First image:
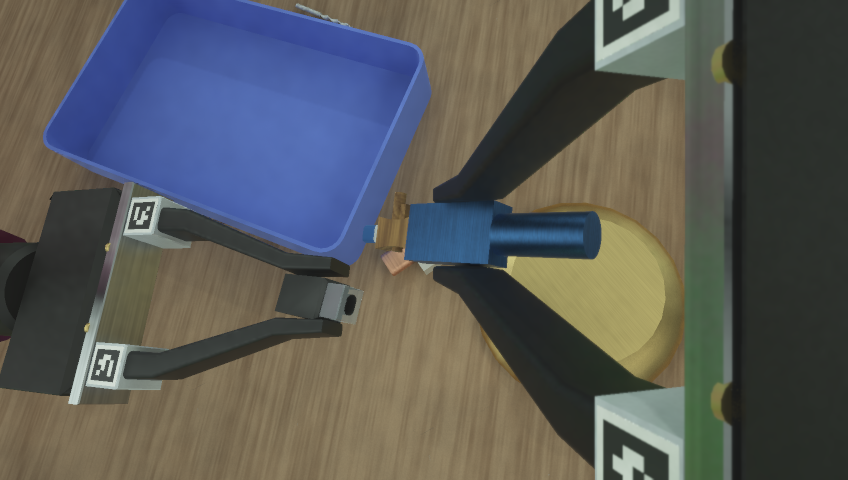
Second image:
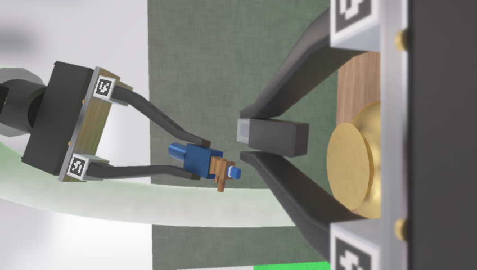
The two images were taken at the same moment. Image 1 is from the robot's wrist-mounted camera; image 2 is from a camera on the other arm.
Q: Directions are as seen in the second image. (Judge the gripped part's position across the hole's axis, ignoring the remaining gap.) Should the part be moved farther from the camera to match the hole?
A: No

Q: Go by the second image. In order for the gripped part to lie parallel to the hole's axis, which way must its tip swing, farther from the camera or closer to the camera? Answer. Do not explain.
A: farther

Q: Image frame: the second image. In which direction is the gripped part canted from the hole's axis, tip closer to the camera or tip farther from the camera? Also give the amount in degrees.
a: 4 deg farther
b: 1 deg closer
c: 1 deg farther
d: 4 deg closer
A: d

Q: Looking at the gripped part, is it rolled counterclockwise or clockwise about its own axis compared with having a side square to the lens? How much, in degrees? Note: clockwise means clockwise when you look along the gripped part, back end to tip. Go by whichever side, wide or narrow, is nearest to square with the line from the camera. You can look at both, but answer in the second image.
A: Can't tell exactly from this view: probably between 26 deg clockwise and 2 deg counterclockwise. I'd look again from closer, or from another side.

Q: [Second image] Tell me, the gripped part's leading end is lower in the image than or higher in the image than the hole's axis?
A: lower

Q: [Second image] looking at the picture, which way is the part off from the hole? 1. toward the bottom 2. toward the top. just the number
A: 1

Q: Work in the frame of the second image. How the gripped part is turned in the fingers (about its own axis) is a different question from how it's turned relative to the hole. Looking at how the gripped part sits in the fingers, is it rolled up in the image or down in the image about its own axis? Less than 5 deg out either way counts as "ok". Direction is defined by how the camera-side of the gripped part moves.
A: down
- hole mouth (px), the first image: (350, 304)
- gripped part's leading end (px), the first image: (366, 233)
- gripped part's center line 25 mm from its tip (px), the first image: (417, 234)
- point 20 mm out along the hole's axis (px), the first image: (387, 310)
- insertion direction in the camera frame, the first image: [-0.70, 0.00, 0.72]
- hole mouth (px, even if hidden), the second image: (242, 129)
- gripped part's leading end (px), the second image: (238, 174)
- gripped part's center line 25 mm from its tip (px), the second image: (215, 165)
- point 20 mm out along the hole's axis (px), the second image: (220, 125)
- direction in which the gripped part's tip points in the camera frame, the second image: [0.61, 0.13, -0.78]
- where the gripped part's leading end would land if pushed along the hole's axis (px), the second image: (239, 174)
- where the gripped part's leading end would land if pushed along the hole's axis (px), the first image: (365, 233)
